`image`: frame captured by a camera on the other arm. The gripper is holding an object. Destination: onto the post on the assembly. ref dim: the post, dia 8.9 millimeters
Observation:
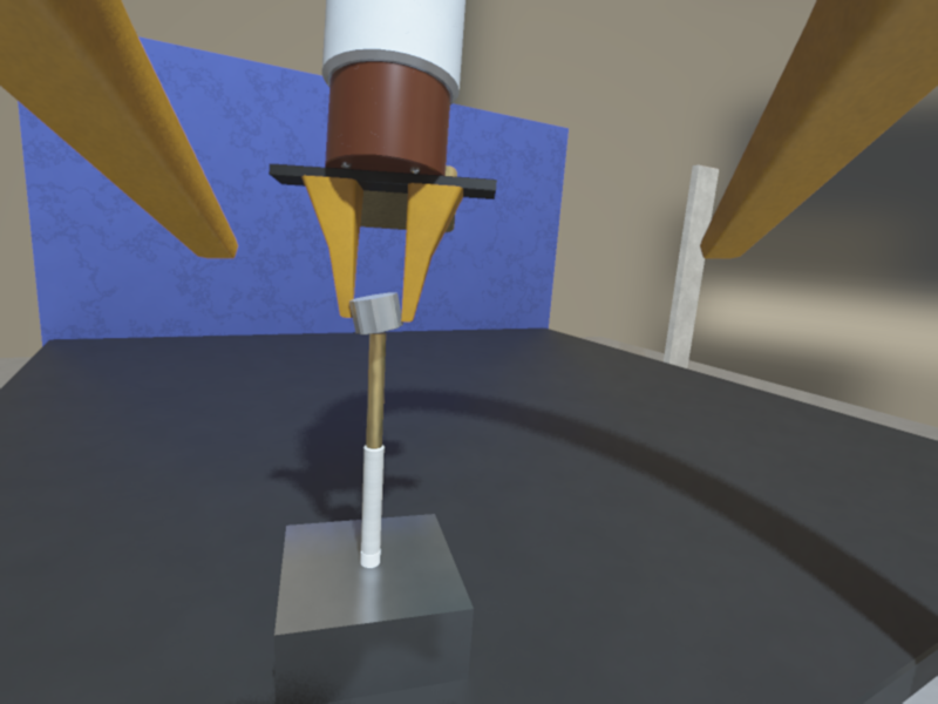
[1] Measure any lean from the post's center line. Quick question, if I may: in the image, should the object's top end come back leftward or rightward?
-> It should come back 13° rightward.
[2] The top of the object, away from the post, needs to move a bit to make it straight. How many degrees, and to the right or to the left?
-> 13° to the right
